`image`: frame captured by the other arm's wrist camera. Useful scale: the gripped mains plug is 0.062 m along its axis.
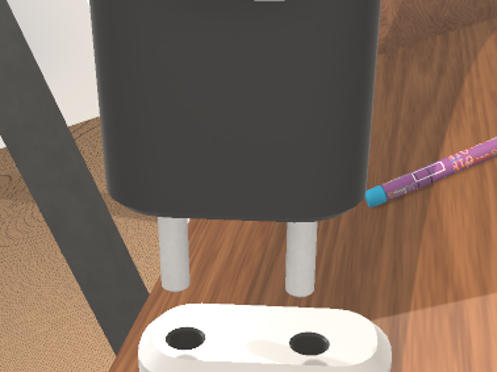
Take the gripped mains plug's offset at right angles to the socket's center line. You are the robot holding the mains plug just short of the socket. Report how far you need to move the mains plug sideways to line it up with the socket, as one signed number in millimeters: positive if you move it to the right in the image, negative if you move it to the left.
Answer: +1.4 mm
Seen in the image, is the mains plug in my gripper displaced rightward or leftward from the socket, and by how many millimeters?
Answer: Leftward, 1.4 mm
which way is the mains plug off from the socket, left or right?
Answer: left
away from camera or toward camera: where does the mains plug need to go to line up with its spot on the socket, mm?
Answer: toward camera, 4.0 mm
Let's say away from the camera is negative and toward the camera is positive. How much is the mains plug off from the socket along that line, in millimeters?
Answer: -4.0 mm
